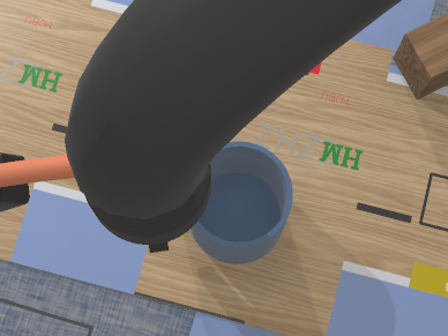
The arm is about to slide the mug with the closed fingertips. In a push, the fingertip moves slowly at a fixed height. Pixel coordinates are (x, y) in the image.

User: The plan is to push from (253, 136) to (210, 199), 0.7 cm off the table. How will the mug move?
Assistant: It slides, and turns counterclockwise by about 30° (seen from above).

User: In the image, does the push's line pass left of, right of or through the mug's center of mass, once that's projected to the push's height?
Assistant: Left of it

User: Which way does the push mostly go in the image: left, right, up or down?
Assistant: down
